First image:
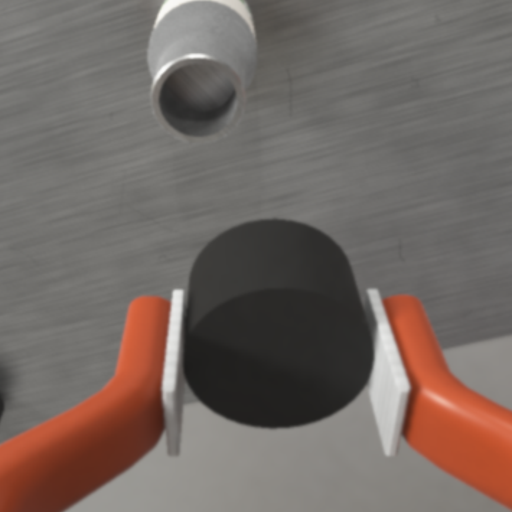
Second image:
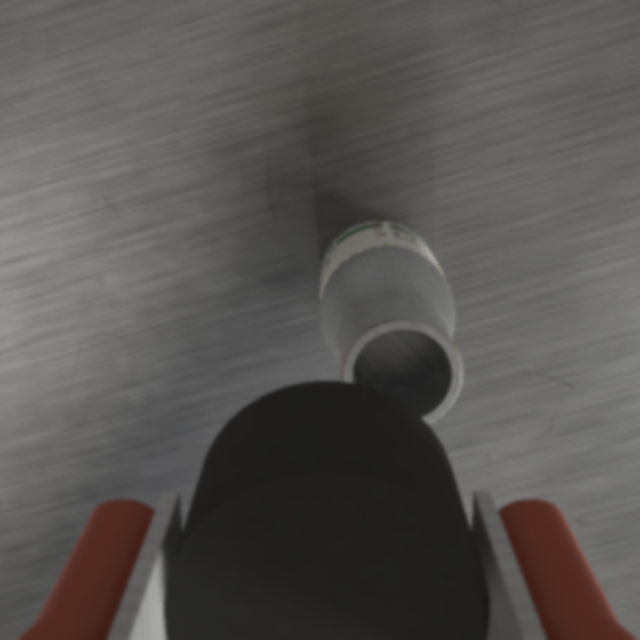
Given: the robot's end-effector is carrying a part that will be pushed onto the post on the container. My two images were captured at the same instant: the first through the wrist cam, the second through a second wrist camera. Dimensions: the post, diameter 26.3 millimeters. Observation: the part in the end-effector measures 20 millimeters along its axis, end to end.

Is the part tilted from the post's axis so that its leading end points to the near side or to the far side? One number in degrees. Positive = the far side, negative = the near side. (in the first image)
0.0

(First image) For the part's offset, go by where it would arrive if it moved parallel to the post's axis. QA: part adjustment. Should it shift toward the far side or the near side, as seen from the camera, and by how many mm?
Near side, 13.1 mm

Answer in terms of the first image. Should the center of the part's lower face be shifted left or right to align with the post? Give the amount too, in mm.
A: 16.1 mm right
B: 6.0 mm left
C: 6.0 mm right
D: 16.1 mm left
D

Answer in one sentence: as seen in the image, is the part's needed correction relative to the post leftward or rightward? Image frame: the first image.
Its needed correction is leftward.
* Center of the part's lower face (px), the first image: (270, 287)
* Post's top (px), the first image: (198, 101)
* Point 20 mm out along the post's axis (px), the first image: (194, 132)
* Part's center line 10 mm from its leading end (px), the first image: (274, 322)
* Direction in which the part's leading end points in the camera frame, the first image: [0.00, -0.48, 0.88]
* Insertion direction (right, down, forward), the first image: [0.00, -0.48, 0.88]
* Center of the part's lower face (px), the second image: (326, 497)
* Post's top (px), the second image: (402, 376)
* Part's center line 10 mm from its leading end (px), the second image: (326, 550)
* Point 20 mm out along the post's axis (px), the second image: (413, 421)
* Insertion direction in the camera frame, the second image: [0.00, -0.24, 0.97]
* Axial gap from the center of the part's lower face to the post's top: 63.6 mm
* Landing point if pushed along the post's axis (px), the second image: (326, 318)
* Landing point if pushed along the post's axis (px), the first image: (256, 143)
